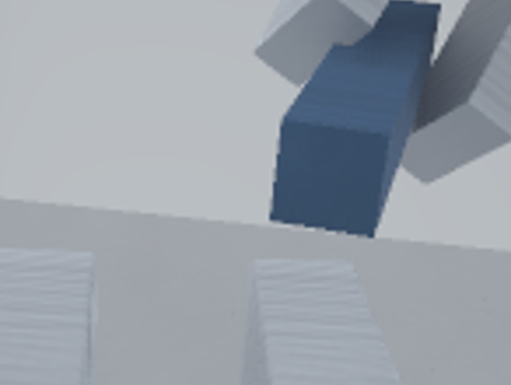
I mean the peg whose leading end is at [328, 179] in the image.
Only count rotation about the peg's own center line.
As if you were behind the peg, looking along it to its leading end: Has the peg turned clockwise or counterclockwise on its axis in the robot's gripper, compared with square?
Clockwise

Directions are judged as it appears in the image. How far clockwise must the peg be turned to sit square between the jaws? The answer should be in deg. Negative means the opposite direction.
32

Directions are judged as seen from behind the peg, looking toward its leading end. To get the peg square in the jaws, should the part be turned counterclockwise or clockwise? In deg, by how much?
Counterclockwise, 32°

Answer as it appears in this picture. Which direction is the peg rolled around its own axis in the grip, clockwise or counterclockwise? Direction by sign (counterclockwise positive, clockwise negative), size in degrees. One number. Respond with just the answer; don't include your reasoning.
32
